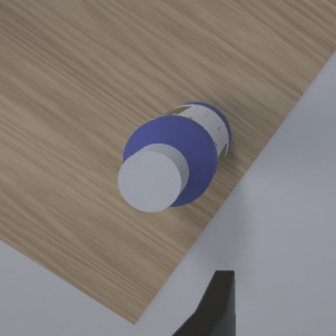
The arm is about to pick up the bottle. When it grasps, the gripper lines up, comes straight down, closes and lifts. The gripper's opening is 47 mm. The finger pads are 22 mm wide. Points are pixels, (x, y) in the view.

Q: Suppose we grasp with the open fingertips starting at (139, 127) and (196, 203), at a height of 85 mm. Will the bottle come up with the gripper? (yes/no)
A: yes
